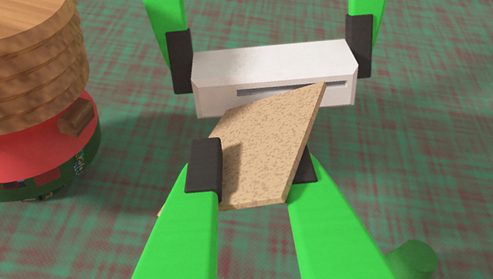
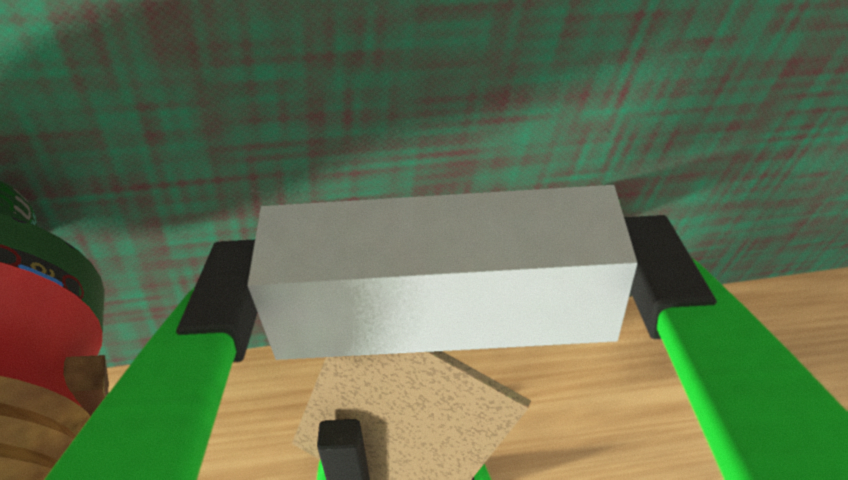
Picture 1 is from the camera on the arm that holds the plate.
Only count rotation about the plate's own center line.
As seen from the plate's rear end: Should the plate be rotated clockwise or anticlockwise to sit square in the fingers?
clockwise
